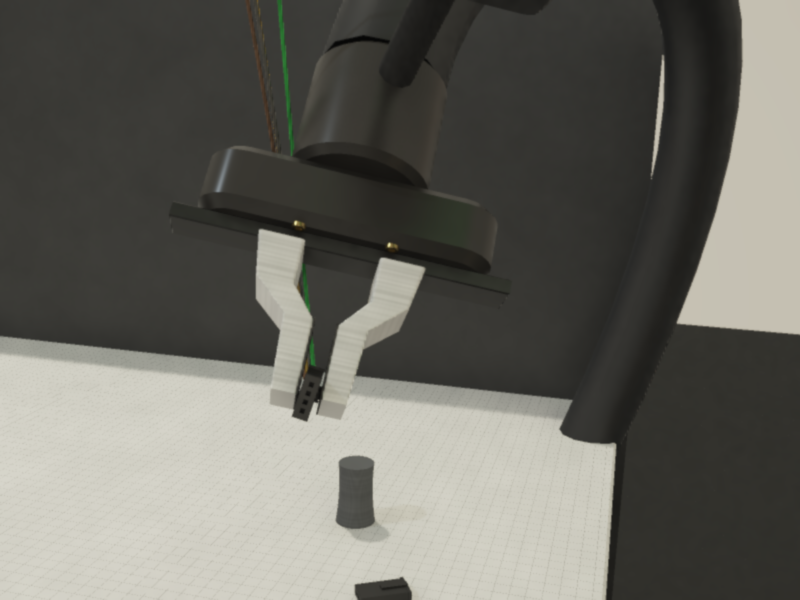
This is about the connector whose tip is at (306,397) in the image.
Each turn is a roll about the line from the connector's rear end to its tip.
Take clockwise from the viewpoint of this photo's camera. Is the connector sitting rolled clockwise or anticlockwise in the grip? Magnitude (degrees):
Clockwise, 6.1 deg
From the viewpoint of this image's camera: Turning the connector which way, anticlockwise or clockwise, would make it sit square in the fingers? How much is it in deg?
Anticlockwise, 6.1 deg
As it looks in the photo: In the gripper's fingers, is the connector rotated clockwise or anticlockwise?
Clockwise
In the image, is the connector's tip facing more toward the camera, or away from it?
Toward
